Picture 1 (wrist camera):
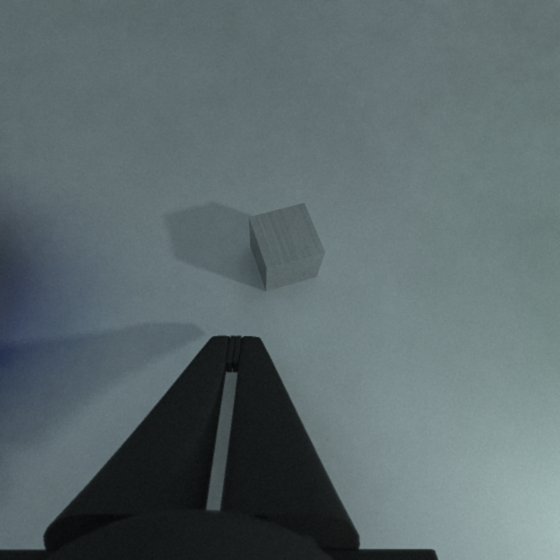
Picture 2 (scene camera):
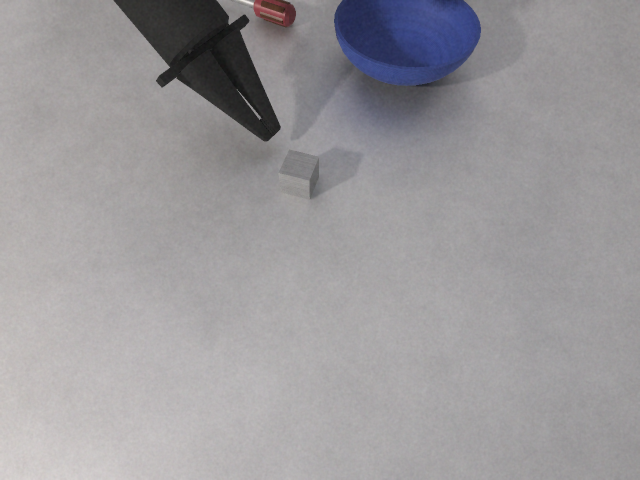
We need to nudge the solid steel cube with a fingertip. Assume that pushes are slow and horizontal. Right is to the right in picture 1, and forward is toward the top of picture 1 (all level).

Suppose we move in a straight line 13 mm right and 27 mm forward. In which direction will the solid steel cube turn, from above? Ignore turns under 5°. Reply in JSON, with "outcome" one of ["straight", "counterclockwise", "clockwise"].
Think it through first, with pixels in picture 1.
The push goes from [236, 340] to [271, 271].
In picture 1, it goes mostly up.
The center of mass is at [284, 248].
The push's line passes through the center of mass.
Pushing up, through the center of mass, slides it with almost no turn.
Answer: {"outcome": "straight"}

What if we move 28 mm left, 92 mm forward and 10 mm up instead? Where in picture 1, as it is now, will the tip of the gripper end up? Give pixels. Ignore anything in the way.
[178, 122]
